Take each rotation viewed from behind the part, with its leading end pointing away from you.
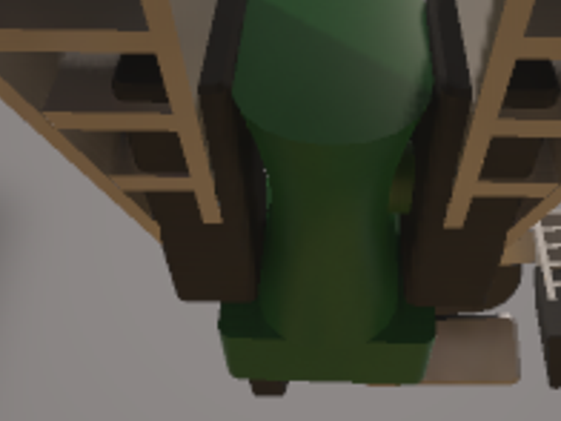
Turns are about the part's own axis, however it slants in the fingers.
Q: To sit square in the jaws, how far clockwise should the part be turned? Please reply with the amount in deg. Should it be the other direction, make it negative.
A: -1
